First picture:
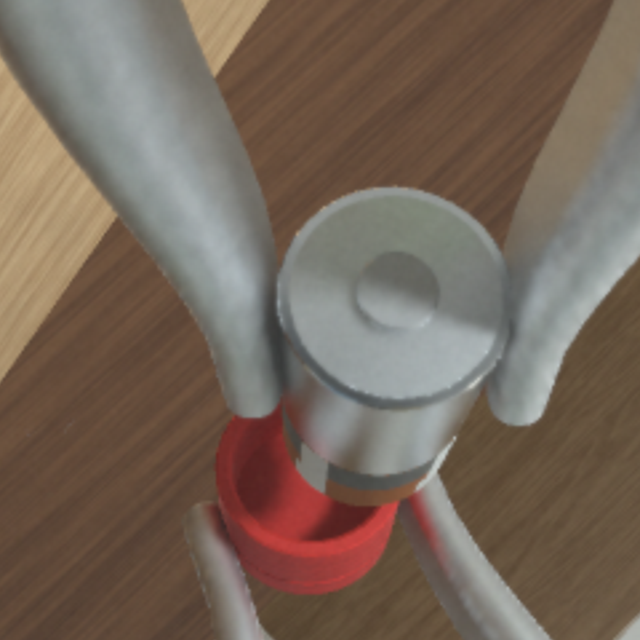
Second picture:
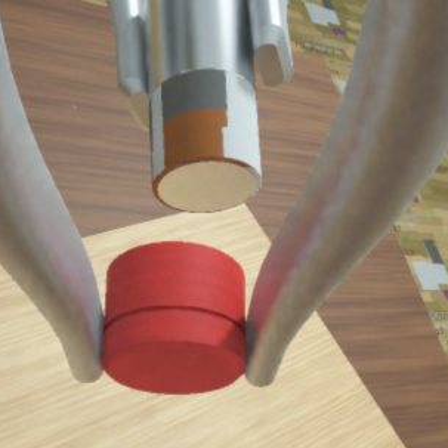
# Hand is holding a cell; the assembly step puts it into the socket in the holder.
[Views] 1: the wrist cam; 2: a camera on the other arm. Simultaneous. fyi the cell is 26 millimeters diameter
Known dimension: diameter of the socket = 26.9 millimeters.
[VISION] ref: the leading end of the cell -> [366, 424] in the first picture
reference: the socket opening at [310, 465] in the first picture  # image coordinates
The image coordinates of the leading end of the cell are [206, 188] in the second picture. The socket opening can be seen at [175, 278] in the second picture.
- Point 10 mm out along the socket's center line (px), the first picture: [312, 441]
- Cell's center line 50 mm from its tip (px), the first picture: [397, 294]
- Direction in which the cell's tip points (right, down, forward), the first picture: [-0.08, 0.21, 0.97]
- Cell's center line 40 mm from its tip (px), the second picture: [198, 30]
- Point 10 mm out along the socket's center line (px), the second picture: [176, 241]
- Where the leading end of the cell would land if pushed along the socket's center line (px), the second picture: [206, 269]
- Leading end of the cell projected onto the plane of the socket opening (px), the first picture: [357, 477]

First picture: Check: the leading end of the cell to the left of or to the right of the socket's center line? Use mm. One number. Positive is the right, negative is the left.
8.3

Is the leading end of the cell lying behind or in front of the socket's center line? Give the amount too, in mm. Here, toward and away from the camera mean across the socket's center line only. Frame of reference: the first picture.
In front, 1.2 mm

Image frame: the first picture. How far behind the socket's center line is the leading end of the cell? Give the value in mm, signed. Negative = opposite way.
-1.2

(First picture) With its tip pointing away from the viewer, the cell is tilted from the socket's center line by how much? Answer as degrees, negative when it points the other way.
9

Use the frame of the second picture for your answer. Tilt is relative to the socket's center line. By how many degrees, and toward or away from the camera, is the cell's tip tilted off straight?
9 degrees, away from the camera.

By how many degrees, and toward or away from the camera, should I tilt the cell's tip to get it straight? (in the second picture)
9 degrees, toward the camera.
